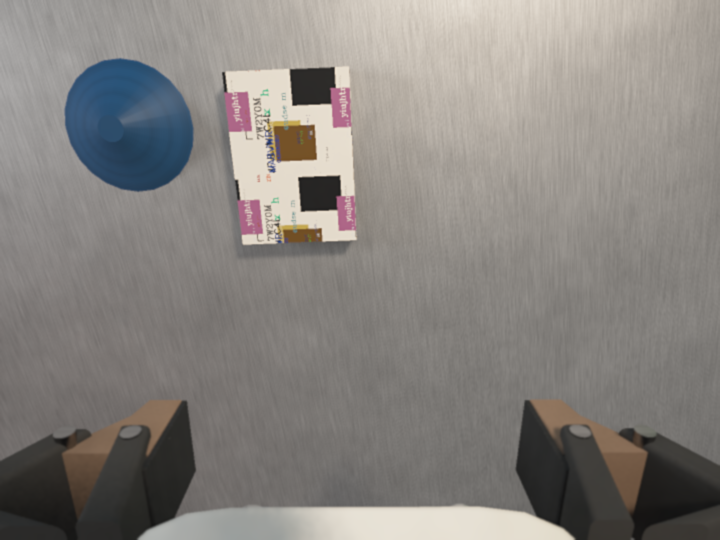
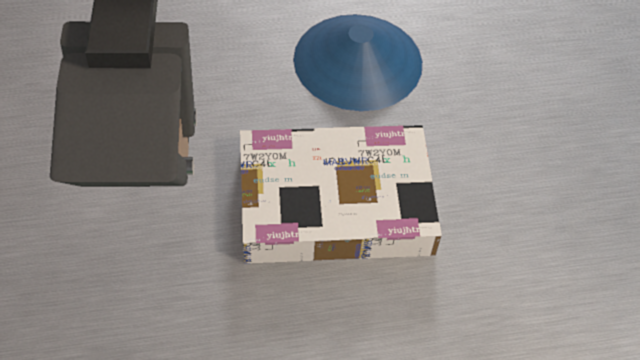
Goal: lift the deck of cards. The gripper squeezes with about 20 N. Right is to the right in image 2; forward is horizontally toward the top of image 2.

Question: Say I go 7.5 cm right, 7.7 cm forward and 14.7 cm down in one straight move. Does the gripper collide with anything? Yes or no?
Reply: Yes
